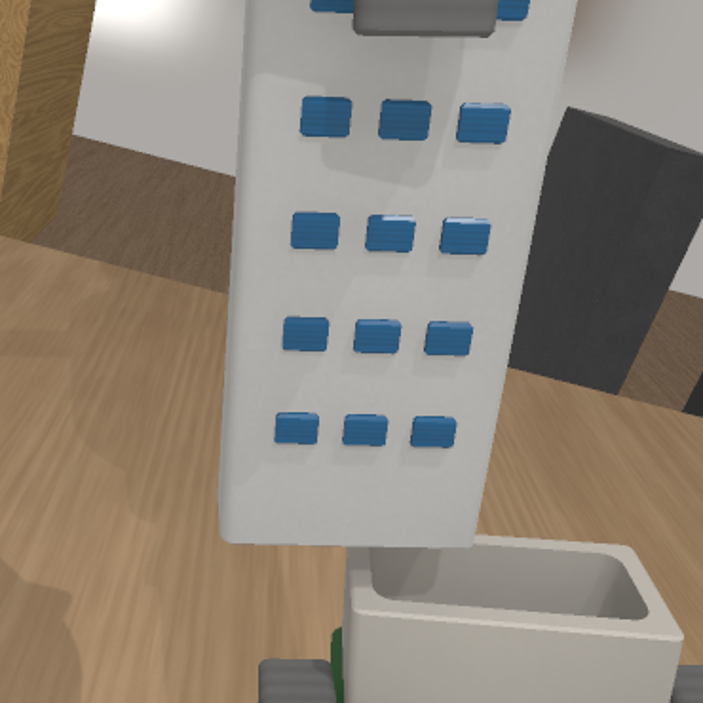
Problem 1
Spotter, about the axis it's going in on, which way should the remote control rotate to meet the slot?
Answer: Clockwise
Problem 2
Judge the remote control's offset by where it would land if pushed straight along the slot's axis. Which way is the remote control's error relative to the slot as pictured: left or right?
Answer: Left
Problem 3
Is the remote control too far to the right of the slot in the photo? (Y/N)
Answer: N
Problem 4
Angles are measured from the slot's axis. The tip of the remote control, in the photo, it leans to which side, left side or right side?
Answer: left
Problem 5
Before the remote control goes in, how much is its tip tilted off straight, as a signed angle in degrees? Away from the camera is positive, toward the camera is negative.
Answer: +1.5°
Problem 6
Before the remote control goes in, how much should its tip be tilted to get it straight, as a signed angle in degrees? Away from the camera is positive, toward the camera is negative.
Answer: -1.5°
